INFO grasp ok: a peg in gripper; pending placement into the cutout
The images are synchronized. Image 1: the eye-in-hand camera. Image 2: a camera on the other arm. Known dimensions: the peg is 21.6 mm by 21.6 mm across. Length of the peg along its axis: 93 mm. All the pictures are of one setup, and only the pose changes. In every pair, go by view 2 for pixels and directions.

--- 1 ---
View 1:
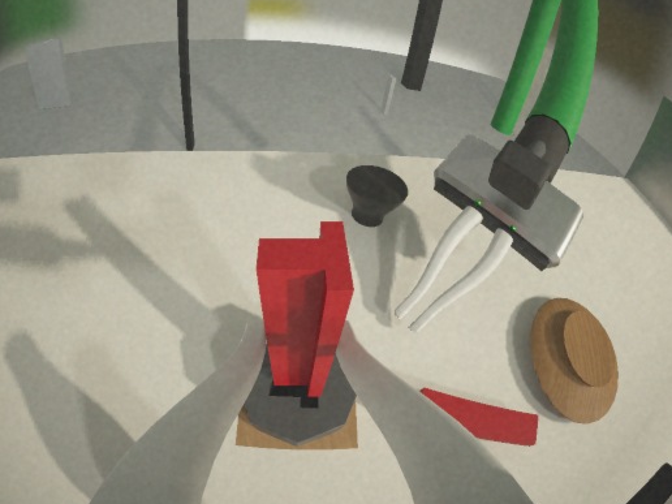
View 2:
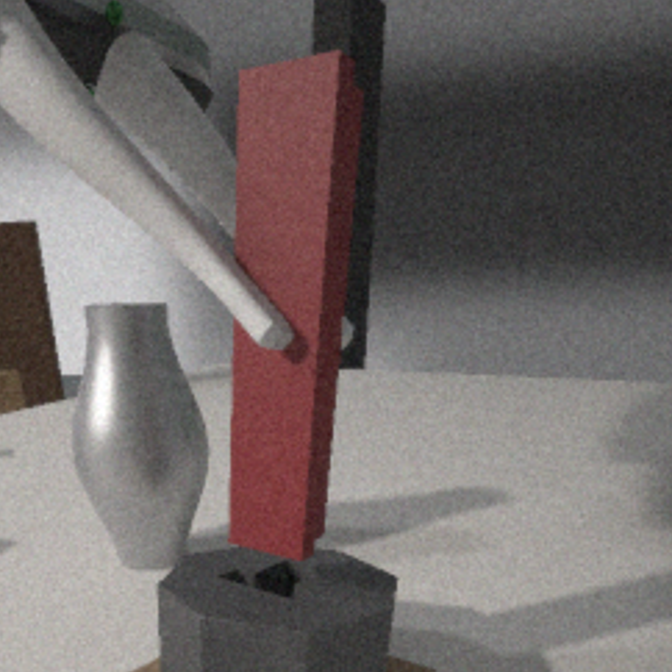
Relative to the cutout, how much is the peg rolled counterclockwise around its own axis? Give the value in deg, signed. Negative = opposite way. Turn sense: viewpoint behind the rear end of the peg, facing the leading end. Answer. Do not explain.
2

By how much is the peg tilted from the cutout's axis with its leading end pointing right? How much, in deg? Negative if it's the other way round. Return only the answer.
-1

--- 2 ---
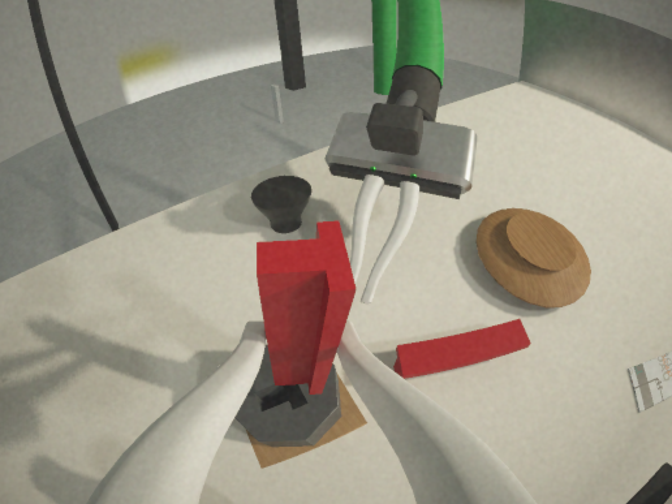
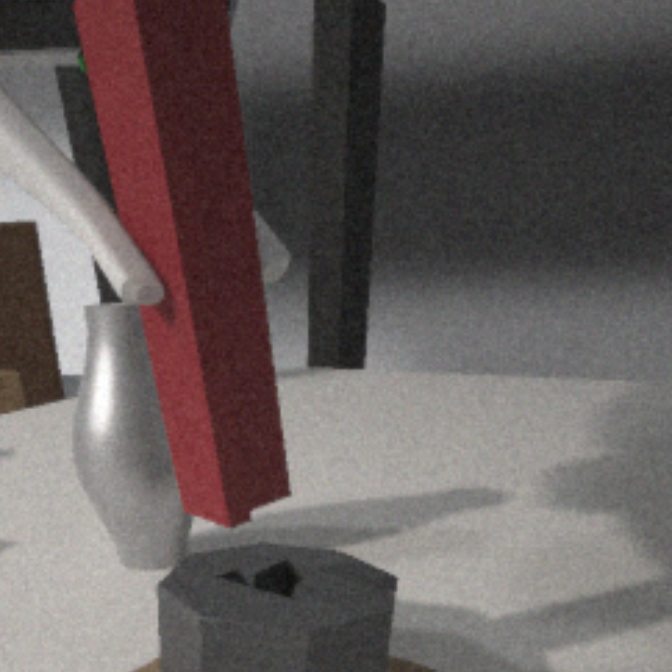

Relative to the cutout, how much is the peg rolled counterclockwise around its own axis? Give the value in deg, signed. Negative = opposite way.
-19

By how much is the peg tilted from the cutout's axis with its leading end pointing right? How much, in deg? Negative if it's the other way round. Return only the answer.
11

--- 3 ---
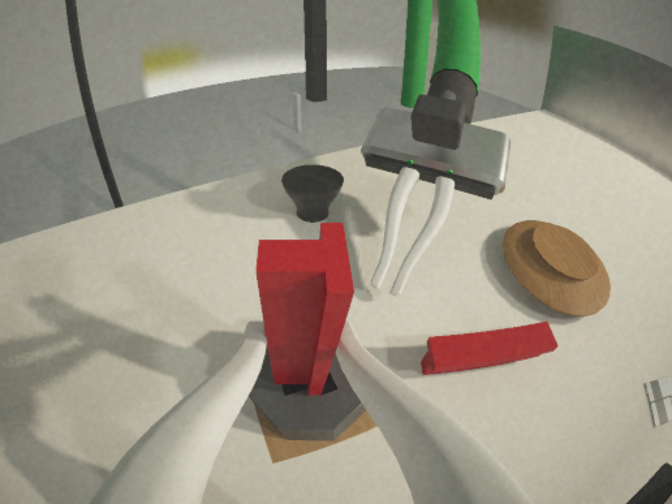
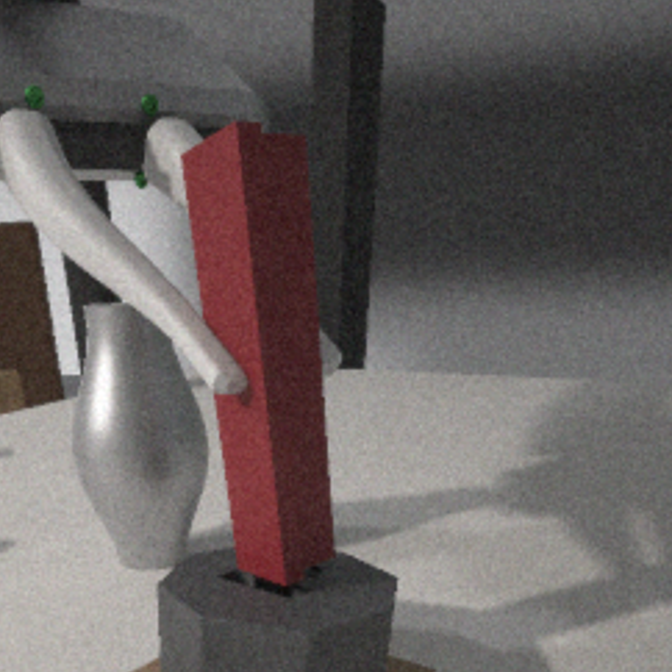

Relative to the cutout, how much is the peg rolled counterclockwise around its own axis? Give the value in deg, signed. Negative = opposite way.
-19

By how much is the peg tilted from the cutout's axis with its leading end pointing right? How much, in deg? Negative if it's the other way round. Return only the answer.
9

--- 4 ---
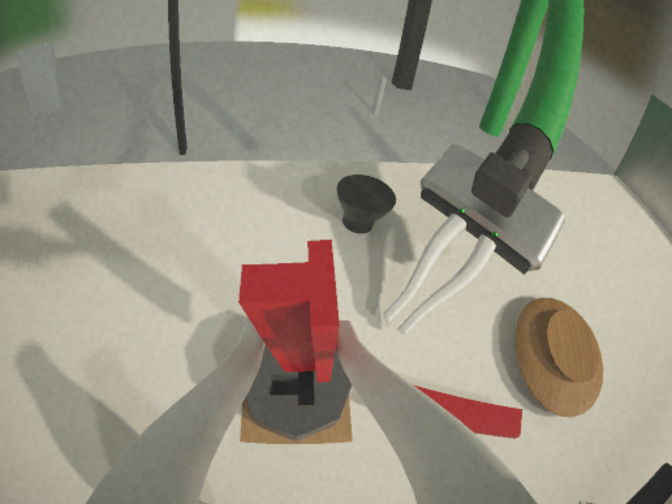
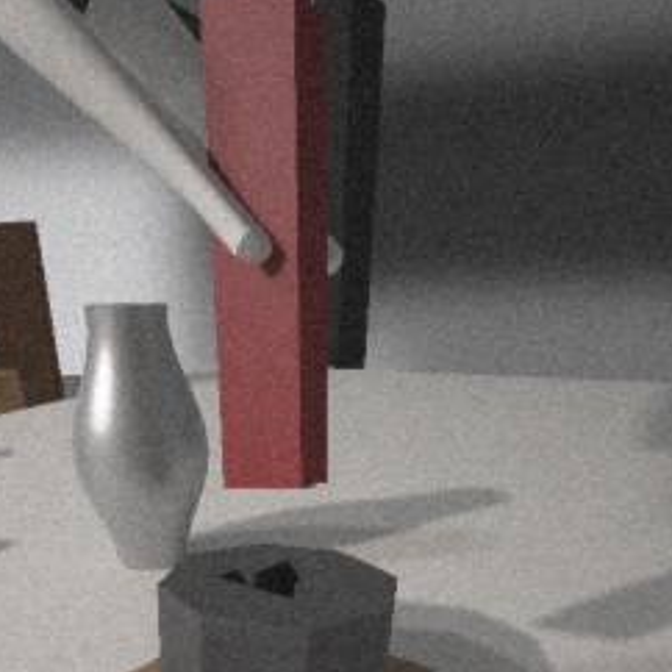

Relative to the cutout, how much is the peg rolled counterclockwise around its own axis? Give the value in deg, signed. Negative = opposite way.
0

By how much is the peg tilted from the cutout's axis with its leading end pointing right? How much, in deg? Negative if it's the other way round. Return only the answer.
4
